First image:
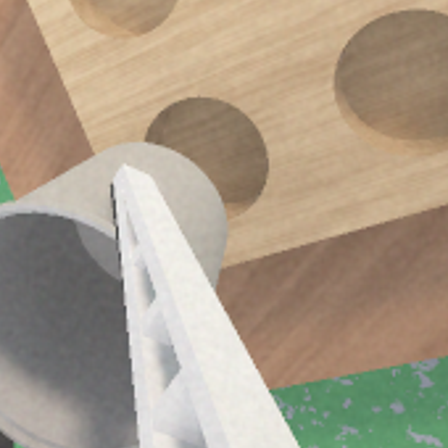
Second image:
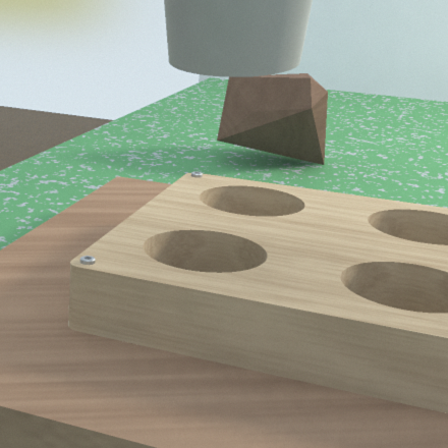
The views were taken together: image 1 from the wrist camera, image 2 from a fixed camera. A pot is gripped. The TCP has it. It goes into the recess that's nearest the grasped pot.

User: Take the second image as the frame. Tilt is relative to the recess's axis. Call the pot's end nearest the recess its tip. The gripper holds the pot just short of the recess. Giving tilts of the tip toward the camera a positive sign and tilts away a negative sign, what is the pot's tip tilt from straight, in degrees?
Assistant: -6°
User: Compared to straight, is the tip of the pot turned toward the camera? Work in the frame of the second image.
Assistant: No
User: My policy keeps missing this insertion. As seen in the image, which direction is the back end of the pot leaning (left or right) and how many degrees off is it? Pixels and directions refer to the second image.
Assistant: Left, 3 degrees
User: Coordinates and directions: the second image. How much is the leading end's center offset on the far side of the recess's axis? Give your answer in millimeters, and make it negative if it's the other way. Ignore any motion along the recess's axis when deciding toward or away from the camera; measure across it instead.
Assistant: -1.4
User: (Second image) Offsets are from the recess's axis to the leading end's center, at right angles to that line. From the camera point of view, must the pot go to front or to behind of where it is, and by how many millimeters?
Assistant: To behind, 1.4 mm
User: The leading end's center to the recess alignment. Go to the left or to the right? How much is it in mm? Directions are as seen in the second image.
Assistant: 3.3 mm left
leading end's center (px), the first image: (146,219)
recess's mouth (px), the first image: (203,160)
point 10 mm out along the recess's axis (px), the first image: (194,167)
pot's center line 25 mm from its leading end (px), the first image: (110,266)
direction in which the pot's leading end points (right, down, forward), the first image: [0.40, -0.27, 0.88]
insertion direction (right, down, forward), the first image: [0.43, -0.17, 0.89]
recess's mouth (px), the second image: (204,249)
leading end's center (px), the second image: (233,60)
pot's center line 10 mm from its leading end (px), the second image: (235,28)
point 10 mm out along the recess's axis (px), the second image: (207,222)
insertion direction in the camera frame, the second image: [-0.03, 0.92, 0.40]
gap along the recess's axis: 64.9 mm
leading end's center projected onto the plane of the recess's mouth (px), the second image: (214,252)
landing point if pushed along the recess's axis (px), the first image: (213,158)
